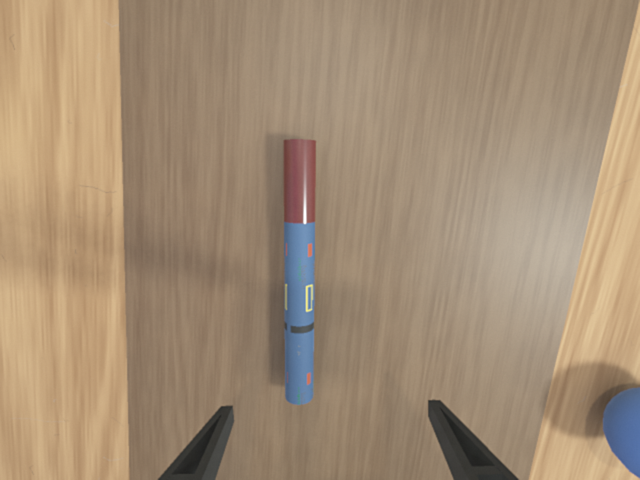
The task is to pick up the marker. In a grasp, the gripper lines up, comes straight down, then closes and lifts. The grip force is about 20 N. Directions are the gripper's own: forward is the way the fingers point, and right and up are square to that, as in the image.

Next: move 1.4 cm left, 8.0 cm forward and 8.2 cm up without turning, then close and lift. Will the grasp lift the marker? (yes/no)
yes

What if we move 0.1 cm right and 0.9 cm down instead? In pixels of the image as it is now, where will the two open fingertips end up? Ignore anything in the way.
[237, 437] and [429, 432]

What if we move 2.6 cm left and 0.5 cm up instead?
[150, 401] and [345, 395]
